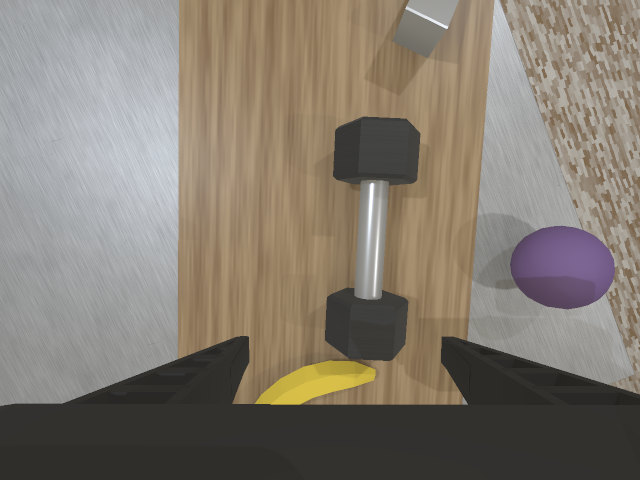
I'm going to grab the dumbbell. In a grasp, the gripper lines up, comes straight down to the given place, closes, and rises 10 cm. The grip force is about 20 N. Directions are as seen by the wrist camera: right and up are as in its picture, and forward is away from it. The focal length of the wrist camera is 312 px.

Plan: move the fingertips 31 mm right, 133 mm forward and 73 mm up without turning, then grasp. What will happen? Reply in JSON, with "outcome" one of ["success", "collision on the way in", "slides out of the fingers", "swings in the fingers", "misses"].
{"outcome": "swings in the fingers"}

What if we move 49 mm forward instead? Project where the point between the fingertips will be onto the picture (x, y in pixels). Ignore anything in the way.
(338, 321)

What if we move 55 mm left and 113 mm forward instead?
(265, 300)
